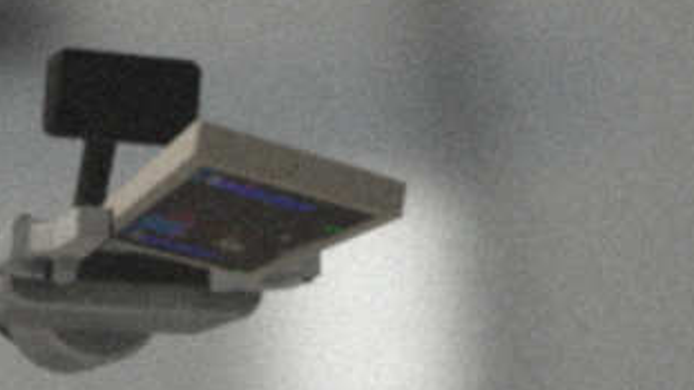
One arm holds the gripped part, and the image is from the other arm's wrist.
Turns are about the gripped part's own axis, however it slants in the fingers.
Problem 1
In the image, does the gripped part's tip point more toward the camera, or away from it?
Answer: Toward

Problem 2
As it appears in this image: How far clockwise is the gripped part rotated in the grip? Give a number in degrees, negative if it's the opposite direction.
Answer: +10.8

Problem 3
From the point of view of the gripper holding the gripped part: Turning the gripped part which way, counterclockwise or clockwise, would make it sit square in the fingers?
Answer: Clockwise

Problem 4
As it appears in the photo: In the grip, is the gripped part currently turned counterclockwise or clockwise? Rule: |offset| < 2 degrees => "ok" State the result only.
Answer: Clockwise

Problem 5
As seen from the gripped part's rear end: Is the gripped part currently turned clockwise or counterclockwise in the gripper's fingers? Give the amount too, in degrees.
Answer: Counterclockwise, 10.8 degrees
